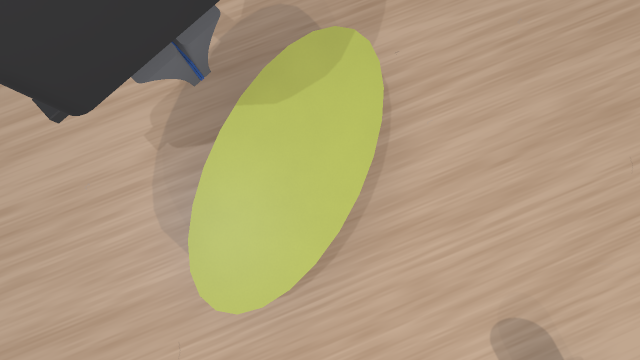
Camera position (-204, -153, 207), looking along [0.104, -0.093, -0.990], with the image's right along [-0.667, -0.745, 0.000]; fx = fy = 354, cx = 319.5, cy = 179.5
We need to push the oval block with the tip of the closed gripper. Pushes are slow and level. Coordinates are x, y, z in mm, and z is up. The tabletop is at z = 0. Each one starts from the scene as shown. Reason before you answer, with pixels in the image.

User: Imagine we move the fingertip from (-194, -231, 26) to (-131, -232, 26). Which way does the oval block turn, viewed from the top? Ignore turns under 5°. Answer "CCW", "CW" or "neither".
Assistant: Center of mass: (291, 168)
Path: (417, 116) to (339, 33)
Looking along the push, its line passes 68 mm right of the center of mass.
Pushing on the right turns it counterclockwise.
Answer: CCW

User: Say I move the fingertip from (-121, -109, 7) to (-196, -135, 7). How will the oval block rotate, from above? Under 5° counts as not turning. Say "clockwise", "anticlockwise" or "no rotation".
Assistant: Center of mass: (291, 168)
Path: (165, 174) to (285, 242)
Looking along the push, its line passes 37 mm right of the center of mass.
Pushing on the right turns it counterclockwise.
Answer: anticlockwise

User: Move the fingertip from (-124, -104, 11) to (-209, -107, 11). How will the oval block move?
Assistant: Center of mass: (291, 168)
Path: (158, 181) to (261, 296)
Looking along the push, its line passes 59 mm right of the center of mass.
Pushing on the right turns it counterclockwise.
Answer: It slides, and turns counterclockwise by about 30° (seen from above).

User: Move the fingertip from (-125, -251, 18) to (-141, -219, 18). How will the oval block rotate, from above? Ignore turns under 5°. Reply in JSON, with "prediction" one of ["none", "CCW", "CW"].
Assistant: Center of mass: (291, 168)
Path: (355, 13) to (332, 67)
Looking along the push, its line passes 1 mm right of the center of mass.
That leaves almost no lever to turn it.
Answer: {"prediction": "none"}
